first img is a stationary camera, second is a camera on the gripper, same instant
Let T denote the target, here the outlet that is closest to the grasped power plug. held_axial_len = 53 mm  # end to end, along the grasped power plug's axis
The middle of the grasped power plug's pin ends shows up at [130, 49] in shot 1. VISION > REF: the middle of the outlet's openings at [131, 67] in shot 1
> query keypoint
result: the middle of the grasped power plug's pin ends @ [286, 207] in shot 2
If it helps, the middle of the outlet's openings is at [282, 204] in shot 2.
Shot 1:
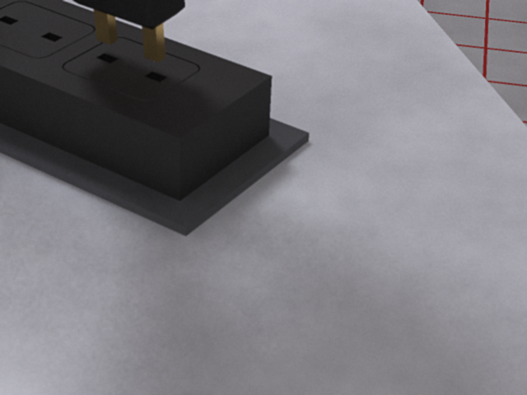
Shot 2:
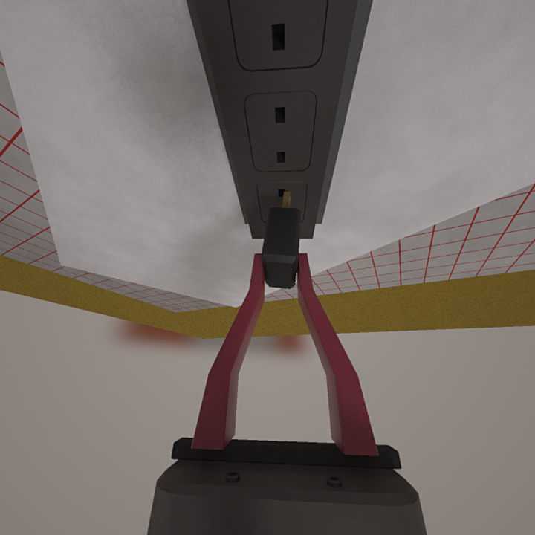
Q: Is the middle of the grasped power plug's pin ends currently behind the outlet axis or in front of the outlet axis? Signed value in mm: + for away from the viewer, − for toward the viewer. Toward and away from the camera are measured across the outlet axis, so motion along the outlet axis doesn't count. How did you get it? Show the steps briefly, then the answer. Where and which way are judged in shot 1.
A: Shot 1: tip at [130, 49], outlet at [131, 67]
Shot 2: tip at [286, 207], outlet at [282, 204]
Let g be the gap along the axis, d the offset away from shot 1's camera, and s the offset to the right in shot 1
s ≈ 0.0 mm
In shot 1 it looks 6.1 mm out along the axis: 0.88 g + 0.47 d = 6.1
In shot 2 it looks 1.4 mm out along the axis: 0.74 g - 0.46 d + 0.5 s = 1.4
Solving: g = 4.6 mm, d = 4.4 mm
=> 4.4

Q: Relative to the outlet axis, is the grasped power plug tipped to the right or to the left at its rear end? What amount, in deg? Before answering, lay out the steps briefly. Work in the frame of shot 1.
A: Tip at [130, 49]
10 mm back along its center line: [128, 24]
If it were straight, that would be at [130, 24]
The difference has a component of 1.7 px to the left
At about 2.89 px/mm, that's 1.7 / 2.89 = 0.6 mm
Its rear end leans asin(0.6 / 10) = 3° that way, so its tip points to the right
=> 3° left
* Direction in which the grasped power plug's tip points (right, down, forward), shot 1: [0.01, 0.80, 0.60]
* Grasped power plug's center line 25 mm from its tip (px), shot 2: [283, 236]
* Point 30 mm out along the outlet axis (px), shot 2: [281, 240]
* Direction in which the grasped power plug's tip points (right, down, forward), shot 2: [0.12, -0.88, 0.46]
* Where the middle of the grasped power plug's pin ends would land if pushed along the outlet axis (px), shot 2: [286, 201]
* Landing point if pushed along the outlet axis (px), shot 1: [131, 61]
